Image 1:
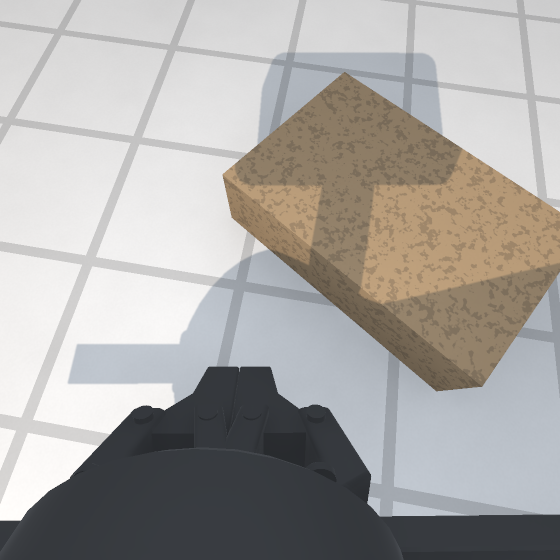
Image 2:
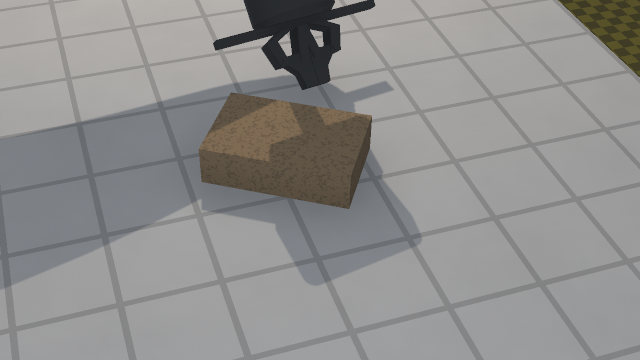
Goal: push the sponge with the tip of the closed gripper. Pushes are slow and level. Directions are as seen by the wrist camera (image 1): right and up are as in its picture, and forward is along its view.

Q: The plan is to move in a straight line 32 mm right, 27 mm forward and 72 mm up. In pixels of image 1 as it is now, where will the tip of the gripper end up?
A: [332, 172]

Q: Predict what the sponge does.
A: It slides, and turns clockwise by about 20° (seen from above).

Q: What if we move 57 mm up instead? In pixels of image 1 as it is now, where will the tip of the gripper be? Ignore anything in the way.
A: [239, 194]

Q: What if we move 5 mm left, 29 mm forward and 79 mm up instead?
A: [234, 156]
